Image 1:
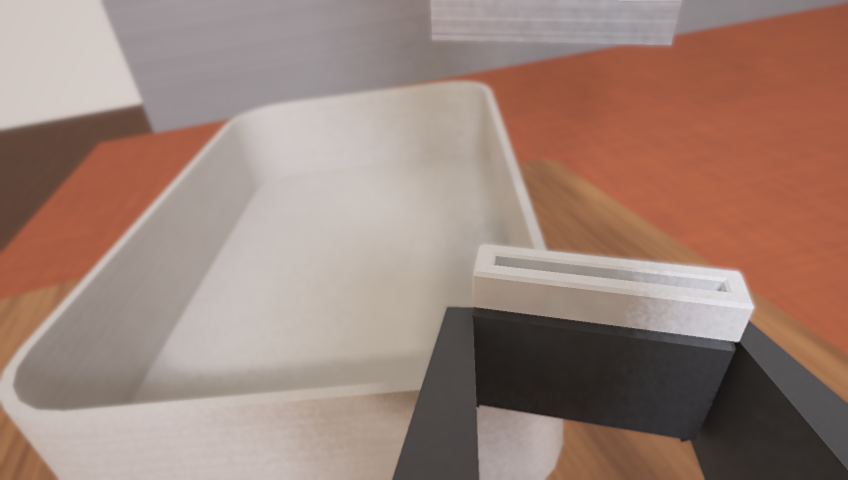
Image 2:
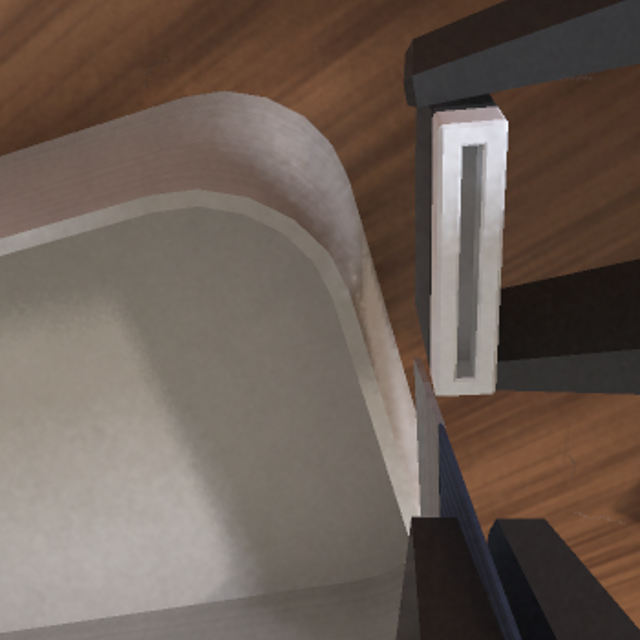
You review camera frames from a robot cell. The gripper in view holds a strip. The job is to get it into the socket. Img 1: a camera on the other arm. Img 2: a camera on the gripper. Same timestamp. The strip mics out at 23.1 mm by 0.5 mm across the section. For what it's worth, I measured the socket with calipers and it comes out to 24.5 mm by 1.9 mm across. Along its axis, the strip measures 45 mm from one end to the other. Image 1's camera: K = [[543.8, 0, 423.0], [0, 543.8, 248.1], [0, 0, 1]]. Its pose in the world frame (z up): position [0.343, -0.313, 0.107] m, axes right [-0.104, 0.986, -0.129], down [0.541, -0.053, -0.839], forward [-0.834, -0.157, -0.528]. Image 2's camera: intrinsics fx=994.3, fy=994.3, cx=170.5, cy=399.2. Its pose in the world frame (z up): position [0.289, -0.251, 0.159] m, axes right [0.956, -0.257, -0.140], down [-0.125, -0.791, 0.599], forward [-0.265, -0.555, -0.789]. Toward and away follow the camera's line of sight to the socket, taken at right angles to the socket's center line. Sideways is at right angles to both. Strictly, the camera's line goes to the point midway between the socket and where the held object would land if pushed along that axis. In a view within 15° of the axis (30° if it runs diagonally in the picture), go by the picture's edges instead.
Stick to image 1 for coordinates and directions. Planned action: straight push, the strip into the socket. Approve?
No. Tilt the strip's back end 4° farther from the camera, pivoting on its tip. Twist it 2° clockwise, as seen from its back end. Move the strip 9.4 mm right and 6.1 mm closer to the camera. Then slide it straight in.
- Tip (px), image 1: x=547, y=41
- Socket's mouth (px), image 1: x=606, y=271
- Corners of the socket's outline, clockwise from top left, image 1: x=495, y=253, x=724, y=279, x=728, y=290, x=493, y=263
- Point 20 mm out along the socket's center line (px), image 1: x=644, y=94
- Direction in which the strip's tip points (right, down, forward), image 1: [0.04, 0.77, 0.64]
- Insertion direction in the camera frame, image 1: [0.03, 0.81, 0.59]
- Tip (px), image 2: x=422, y=478
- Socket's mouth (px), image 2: x=469, y=269
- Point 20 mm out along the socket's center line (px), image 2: x=504, y=366
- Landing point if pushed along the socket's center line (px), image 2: x=400, y=354
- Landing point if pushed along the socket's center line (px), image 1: x=527, y=229
